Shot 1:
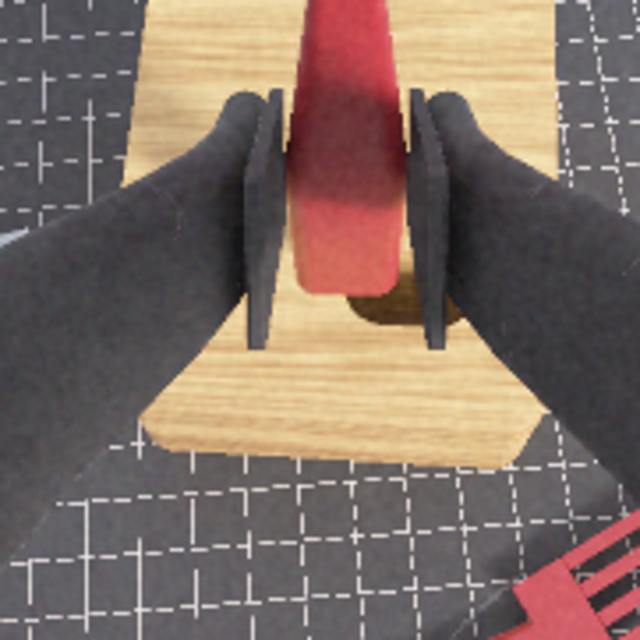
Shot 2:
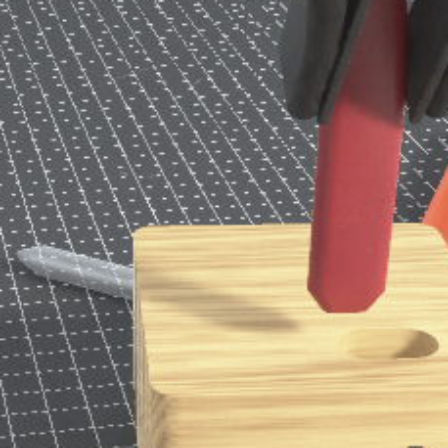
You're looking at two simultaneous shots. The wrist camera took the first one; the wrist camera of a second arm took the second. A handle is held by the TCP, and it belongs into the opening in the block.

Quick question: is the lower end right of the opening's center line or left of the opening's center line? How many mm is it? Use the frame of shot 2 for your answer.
8.8 mm left
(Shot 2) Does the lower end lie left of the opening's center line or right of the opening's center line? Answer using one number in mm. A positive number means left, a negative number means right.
+8.8
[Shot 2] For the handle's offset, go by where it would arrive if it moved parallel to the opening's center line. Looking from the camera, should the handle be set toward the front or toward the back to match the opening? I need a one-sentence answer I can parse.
It should be set toward the back.
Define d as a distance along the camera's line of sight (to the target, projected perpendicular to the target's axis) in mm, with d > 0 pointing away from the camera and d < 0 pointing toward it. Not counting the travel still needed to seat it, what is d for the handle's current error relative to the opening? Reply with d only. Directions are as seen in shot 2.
-4.6
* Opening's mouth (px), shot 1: (409, 287)
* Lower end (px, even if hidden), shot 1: (346, 281)
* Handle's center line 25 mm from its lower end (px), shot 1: (346, 219)
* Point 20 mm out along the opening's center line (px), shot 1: (415, 244)
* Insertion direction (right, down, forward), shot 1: [0.01, 0.41, 0.91]
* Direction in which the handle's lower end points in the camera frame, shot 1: [0.00, 0.42, 0.91]
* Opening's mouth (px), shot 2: (387, 343)
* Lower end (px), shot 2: (344, 308)
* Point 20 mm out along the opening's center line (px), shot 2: (397, 247)
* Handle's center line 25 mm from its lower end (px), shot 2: (356, 180)
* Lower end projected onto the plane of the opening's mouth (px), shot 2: (340, 350)
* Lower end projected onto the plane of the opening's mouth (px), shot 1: (347, 299)
